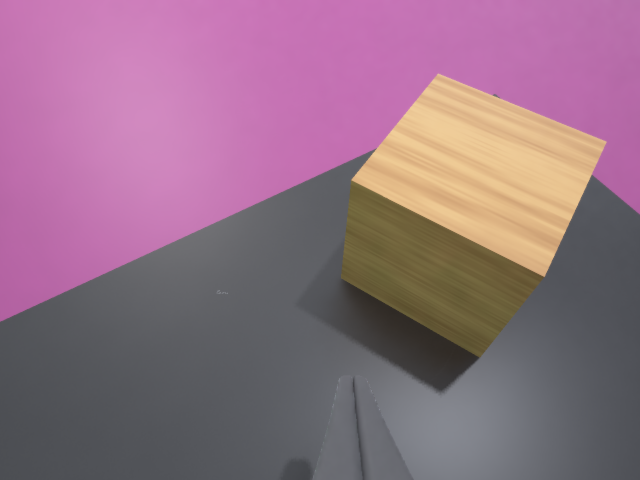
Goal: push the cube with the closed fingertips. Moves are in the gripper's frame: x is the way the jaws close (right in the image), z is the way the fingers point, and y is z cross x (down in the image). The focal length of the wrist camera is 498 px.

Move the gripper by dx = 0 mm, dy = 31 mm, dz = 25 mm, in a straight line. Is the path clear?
Yes.

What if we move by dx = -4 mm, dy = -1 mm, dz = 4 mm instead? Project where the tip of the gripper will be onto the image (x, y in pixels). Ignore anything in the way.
[335, 373]

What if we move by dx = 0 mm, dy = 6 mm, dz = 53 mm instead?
[343, 315]
